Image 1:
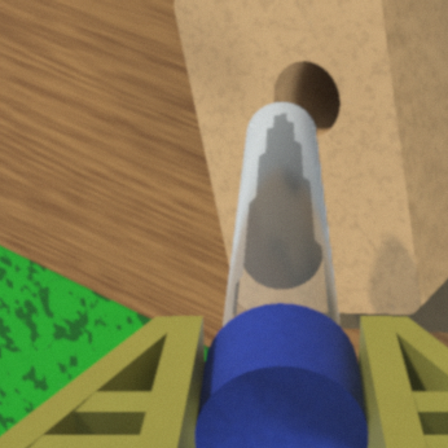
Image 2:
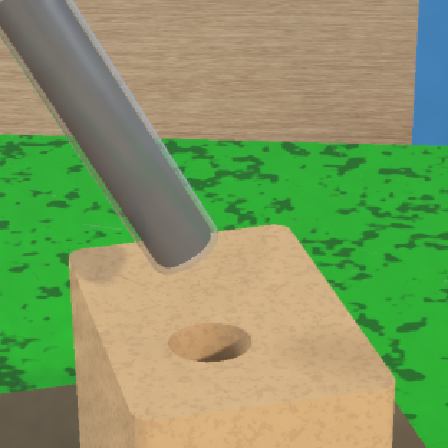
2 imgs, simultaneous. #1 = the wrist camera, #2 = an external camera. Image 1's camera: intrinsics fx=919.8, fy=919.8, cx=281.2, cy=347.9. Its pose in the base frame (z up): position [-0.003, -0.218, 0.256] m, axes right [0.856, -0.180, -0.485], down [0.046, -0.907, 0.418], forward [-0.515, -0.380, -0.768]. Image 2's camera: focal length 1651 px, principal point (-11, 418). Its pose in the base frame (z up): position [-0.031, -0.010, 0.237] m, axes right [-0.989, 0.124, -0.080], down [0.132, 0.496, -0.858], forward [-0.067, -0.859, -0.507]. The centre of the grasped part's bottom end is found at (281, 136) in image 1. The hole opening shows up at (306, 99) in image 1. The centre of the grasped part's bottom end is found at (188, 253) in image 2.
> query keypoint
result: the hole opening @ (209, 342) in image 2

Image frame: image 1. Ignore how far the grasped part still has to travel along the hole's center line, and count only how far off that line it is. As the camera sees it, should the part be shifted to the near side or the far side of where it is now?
the far side
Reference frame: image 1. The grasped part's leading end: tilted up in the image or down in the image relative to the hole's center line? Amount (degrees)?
up, 14°
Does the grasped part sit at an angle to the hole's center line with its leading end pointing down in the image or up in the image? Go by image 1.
up
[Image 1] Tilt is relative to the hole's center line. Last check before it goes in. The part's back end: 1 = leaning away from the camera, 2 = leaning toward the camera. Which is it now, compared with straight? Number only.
2
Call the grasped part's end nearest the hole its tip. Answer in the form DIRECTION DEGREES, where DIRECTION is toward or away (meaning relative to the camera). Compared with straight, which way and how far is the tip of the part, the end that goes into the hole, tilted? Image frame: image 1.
away 26
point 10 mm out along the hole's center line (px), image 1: (279, 112)
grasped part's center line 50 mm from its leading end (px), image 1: (281, 254)
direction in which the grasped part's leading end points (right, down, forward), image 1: [0.00, -0.48, 0.88]
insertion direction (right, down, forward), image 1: [0.48, -0.42, 0.77]
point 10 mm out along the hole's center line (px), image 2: (209, 286)
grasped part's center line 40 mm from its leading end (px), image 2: (53, 45)
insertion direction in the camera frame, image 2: [0.08, 0.86, 0.51]
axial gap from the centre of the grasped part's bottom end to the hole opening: 14.7 mm
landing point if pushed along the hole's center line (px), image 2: (190, 335)
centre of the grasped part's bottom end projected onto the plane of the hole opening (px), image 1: (321, 116)
